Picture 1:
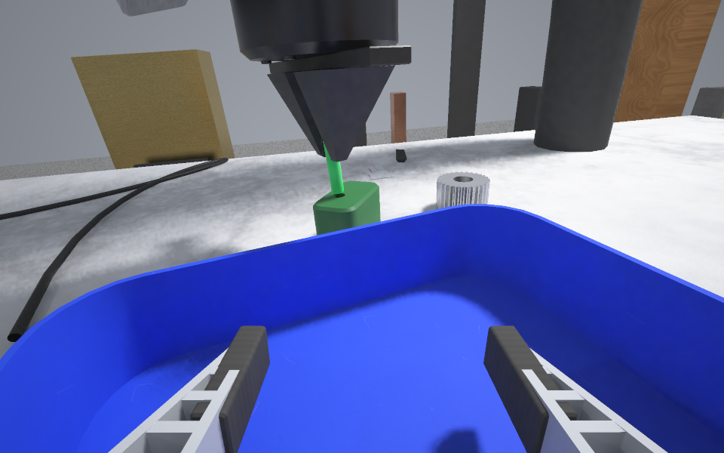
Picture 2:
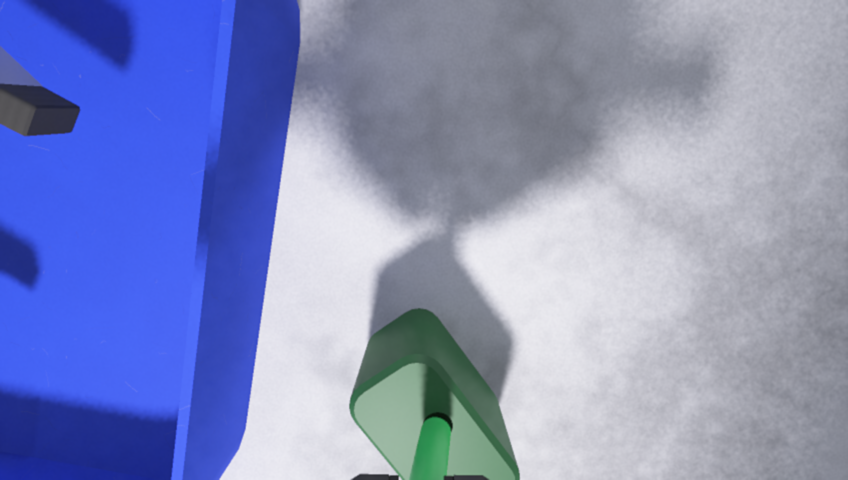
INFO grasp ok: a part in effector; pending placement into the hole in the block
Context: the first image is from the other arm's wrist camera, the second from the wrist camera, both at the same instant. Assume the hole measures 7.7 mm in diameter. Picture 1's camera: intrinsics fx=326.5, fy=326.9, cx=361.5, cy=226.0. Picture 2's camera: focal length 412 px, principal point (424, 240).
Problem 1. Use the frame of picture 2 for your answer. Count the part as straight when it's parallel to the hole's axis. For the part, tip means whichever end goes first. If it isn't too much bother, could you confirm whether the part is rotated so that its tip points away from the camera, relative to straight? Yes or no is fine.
Yes
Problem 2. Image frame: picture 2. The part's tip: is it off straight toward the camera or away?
Away, by 6.5°.
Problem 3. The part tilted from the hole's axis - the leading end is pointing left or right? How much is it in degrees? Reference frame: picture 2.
6.5 deg right
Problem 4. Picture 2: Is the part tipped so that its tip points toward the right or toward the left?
Its tip points toward the right.
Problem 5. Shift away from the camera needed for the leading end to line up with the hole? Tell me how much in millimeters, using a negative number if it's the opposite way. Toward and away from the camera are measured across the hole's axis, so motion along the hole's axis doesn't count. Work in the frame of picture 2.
0.6
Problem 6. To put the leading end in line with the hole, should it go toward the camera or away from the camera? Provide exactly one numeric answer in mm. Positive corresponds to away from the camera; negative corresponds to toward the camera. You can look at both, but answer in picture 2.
0.6
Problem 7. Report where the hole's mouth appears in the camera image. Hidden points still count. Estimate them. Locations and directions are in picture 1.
(338, 195)
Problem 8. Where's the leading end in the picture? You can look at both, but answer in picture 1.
(337, 190)
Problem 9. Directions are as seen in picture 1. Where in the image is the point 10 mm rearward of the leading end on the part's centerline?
(335, 175)
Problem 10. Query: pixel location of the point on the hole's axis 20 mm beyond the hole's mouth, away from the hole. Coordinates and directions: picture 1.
(335, 162)
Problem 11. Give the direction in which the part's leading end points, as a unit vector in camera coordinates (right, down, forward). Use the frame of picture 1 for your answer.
[0.09, 0.82, 0.57]
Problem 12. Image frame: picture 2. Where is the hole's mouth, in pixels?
(437, 425)
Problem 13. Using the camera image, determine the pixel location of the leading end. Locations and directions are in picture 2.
(435, 432)
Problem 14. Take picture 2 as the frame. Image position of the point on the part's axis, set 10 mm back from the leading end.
(431, 456)
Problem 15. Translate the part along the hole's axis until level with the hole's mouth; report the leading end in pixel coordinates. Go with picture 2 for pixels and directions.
(435, 423)
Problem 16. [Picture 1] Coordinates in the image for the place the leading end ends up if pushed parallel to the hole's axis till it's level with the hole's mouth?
(338, 195)
